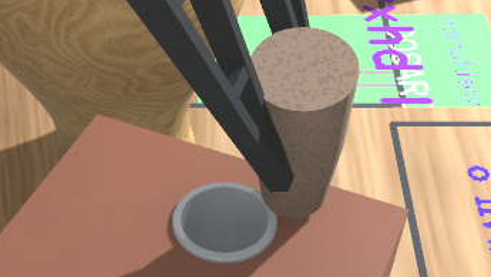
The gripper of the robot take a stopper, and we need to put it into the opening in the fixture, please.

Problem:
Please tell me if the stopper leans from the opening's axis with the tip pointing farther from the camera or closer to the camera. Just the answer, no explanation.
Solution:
Farther

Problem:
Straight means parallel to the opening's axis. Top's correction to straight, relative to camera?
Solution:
11° away from the camera.

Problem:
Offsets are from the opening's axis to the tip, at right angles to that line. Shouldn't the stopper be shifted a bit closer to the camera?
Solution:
Yes

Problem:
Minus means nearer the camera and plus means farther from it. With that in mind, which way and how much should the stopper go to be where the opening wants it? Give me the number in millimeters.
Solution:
-9 mm

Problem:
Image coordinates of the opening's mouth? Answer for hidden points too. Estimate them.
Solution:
(224, 218)

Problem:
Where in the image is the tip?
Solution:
(293, 190)

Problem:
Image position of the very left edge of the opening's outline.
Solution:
(181, 215)

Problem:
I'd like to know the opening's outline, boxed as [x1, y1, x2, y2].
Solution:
[180, 186, 268, 252]

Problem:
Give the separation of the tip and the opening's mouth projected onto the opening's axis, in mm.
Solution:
2

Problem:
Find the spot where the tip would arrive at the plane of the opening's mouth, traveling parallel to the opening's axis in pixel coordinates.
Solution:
(293, 195)

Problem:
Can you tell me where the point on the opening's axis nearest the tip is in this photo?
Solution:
(224, 214)
